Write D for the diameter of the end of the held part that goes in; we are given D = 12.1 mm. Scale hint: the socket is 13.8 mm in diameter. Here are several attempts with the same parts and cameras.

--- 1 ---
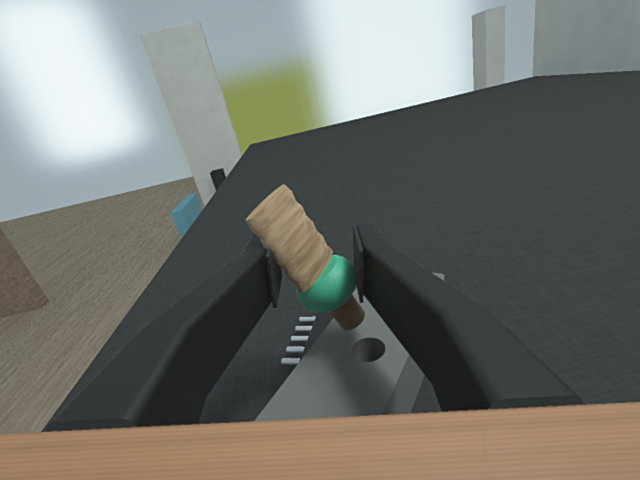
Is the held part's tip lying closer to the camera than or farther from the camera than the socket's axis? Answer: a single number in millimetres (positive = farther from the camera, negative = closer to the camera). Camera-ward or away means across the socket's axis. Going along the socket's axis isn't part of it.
9.8

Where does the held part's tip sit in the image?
[353, 319]

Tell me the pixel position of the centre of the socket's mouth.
[368, 349]

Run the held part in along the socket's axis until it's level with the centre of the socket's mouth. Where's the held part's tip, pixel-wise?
[356, 334]

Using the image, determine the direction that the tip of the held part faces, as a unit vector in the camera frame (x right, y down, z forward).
[0.54, 0.77, 0.36]

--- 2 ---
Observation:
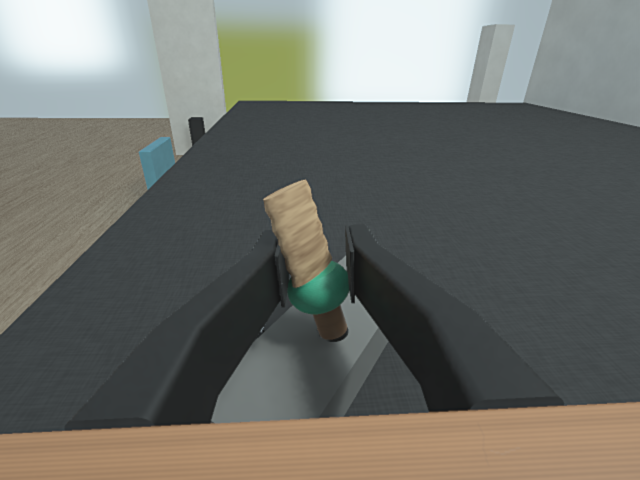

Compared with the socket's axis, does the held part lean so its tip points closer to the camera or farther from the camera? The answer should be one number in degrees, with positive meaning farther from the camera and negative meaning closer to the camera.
-9

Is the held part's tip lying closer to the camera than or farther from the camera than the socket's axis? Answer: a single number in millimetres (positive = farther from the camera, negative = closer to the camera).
-4.1

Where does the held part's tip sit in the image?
[333, 330]

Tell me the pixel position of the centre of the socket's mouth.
[332, 330]

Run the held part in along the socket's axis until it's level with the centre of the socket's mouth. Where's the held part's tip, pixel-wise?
[333, 337]

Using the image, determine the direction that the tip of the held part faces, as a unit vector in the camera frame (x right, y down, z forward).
[0.29, 0.91, 0.30]

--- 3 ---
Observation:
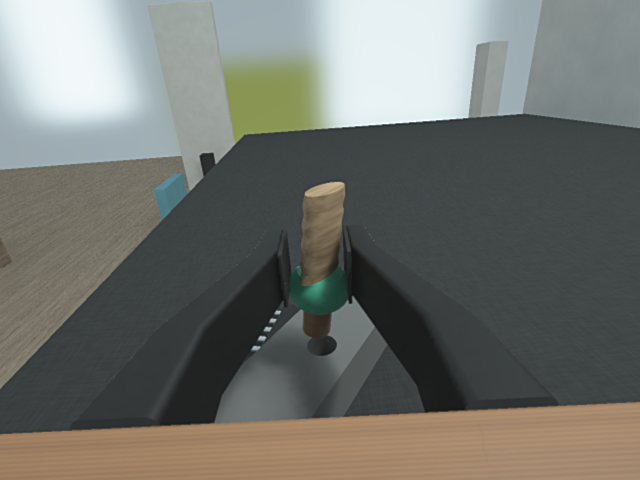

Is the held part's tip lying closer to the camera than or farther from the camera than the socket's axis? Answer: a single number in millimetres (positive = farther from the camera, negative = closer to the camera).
-4.4

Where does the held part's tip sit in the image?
[316, 329]

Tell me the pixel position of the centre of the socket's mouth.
[321, 344]

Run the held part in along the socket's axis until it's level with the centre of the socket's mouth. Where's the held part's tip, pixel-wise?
[318, 352]

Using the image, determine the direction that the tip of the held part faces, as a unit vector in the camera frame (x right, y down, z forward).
[-0.06, 0.91, 0.42]

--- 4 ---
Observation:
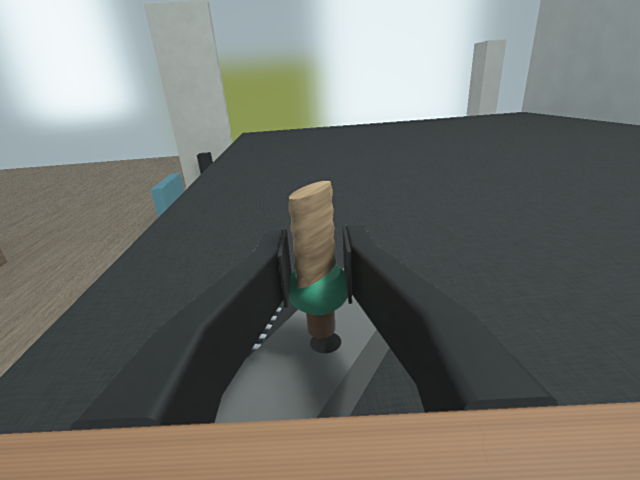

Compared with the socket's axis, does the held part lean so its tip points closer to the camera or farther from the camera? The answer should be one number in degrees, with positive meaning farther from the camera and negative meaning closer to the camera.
0

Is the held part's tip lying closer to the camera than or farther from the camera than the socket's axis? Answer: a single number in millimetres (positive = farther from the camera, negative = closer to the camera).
0.9

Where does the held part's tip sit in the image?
[321, 329]

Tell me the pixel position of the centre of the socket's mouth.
[325, 342]

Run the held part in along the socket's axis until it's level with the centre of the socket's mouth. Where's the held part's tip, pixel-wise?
[322, 340]

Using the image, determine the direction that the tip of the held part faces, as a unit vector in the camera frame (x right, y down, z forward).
[0.06, 0.91, 0.42]

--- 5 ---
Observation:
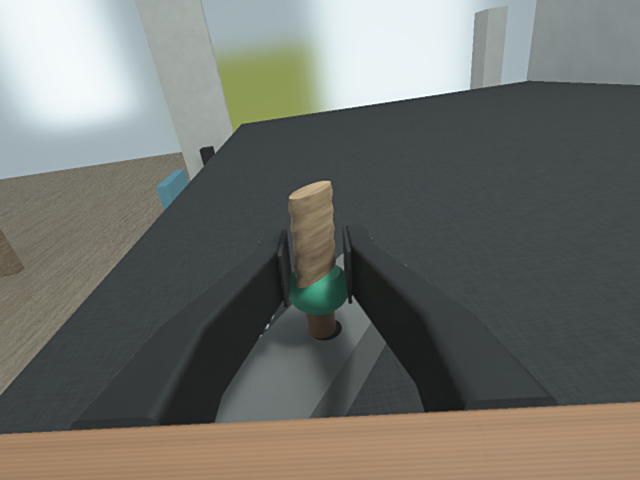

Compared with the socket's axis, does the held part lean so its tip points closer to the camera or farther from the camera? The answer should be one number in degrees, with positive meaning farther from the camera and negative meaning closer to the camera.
-2

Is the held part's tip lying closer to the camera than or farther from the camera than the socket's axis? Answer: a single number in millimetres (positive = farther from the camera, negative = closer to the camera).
-0.4

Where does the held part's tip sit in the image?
[321, 329]

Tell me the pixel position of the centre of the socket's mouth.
[326, 328]

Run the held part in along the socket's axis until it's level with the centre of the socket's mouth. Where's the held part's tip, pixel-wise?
[321, 330]

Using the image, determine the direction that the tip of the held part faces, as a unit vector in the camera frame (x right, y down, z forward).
[0.06, 0.91, 0.42]

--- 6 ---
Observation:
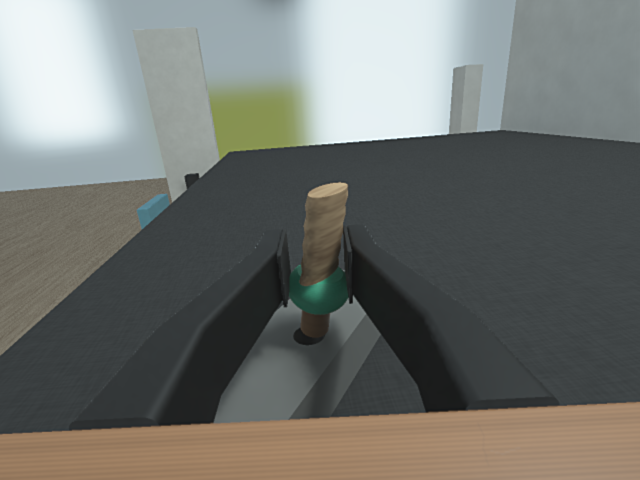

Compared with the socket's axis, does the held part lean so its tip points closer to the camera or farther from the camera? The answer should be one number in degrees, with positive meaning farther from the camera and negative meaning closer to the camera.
5

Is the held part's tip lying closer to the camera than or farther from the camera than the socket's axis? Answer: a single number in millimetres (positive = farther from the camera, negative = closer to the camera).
1.7

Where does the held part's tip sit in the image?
[314, 328]

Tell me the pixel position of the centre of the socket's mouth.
[309, 334]

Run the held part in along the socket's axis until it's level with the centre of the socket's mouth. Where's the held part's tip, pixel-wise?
[314, 331]

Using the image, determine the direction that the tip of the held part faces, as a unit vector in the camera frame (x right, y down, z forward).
[-0.09, 0.90, 0.43]

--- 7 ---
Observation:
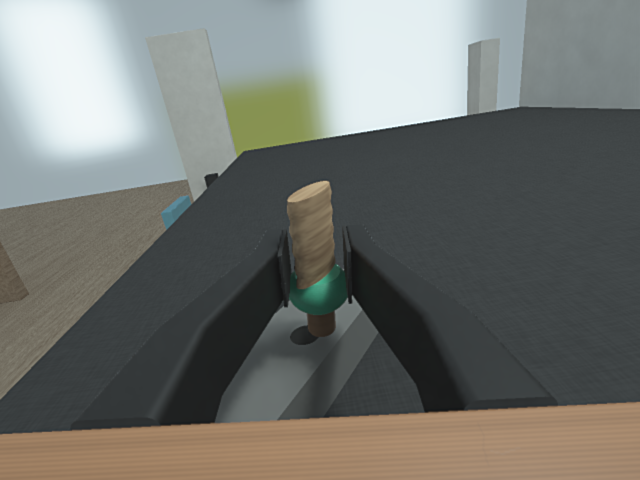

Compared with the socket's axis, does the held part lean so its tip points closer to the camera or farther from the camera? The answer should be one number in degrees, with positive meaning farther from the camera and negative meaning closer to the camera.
5

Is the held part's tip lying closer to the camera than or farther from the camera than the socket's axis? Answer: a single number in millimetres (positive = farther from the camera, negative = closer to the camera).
-5.5

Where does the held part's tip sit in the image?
[322, 327]

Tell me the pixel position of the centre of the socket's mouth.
[305, 334]

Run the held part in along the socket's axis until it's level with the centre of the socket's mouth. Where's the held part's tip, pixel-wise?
[324, 338]

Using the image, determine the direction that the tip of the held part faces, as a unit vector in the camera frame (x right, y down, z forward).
[0.07, 0.89, 0.45]

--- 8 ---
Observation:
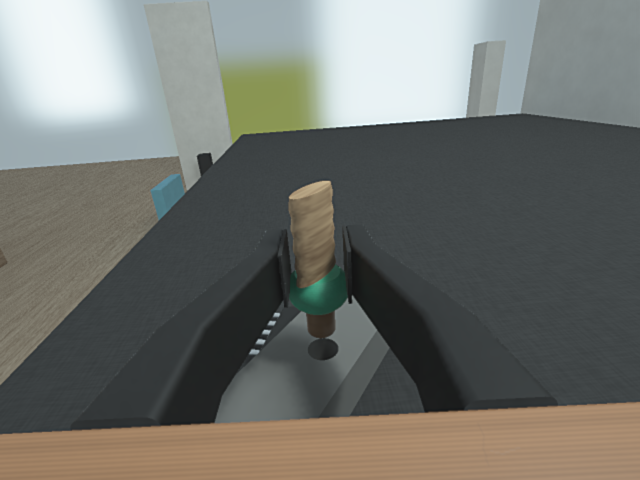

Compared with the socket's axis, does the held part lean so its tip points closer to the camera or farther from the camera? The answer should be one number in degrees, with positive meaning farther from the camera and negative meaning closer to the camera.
0

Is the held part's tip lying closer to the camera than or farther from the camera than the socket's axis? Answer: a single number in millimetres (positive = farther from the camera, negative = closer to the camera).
0.0

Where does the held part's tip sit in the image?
[321, 329]

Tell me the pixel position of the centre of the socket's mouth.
[323, 348]

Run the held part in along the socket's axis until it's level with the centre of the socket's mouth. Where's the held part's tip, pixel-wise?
[323, 348]

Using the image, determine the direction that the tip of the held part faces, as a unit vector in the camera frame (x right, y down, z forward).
[0.06, 0.91, 0.42]
